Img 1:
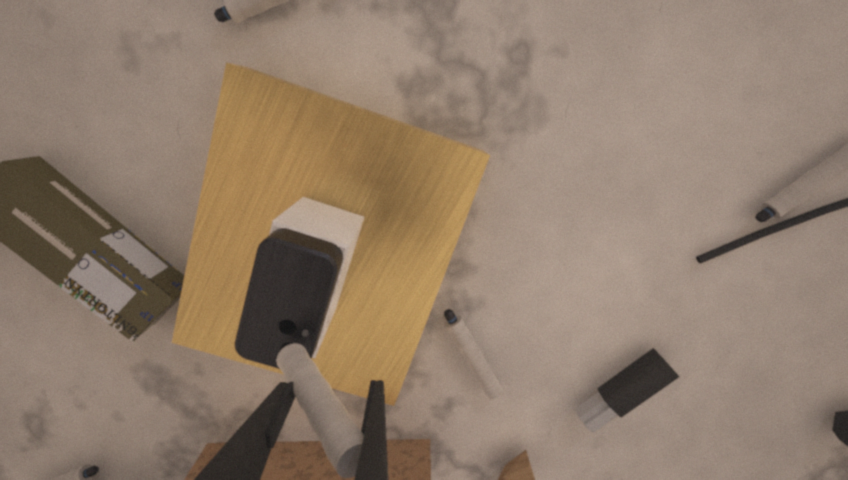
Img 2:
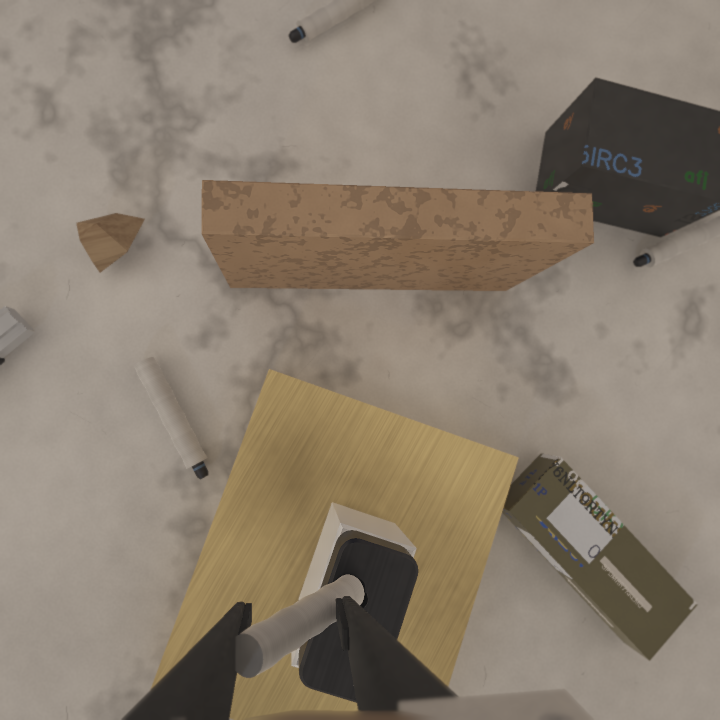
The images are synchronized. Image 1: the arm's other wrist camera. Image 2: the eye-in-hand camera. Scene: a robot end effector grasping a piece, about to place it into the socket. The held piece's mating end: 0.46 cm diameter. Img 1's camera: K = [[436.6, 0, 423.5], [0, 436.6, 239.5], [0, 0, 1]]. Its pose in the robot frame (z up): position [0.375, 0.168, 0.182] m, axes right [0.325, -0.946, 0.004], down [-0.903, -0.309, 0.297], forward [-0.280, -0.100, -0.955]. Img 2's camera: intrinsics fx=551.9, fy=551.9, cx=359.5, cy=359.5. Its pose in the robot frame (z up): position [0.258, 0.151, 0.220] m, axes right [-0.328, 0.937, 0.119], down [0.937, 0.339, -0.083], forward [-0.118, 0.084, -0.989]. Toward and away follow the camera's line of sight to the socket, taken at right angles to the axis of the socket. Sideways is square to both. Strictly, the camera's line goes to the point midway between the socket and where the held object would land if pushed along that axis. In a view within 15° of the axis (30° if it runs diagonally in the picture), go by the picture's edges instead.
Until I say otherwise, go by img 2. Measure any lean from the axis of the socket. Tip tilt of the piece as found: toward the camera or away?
As found, the tip is tilted 14° away from the camera.
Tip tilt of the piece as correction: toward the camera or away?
As correction, the tip should be tilted 14° toward the camera.
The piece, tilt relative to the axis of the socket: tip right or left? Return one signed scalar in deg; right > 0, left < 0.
+30
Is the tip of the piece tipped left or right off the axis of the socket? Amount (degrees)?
30 degrees right
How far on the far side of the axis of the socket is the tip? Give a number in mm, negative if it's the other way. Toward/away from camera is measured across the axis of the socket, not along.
-4.5
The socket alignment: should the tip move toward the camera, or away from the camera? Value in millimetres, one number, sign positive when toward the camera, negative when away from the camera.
-4.5
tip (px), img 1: x=286, y=347
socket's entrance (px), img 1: x=287, y=327
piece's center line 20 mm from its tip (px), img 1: x=308, y=384
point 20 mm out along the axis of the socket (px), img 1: x=263, y=366
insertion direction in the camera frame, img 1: [0.00, -0.30, 0.95]
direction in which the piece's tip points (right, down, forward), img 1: [-0.54, -0.27, 0.80]
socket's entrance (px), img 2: x=358, y=599
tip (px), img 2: x=359, y=585
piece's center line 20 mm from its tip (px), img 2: x=322, y=608
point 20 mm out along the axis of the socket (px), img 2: x=368, y=628
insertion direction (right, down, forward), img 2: [-0.12, 0.08, 0.99]
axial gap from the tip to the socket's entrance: 3.3 mm
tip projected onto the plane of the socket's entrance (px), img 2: x=357, y=581
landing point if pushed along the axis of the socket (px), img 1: x=289, y=341
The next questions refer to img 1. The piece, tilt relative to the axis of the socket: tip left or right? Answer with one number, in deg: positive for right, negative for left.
-28
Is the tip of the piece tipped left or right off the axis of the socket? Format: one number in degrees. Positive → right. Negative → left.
-28
